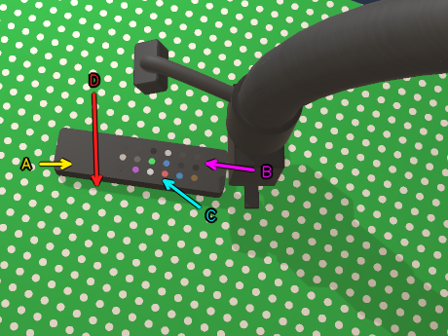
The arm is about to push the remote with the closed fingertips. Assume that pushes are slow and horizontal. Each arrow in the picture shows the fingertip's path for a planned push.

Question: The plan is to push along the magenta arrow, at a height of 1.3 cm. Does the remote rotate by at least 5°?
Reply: No
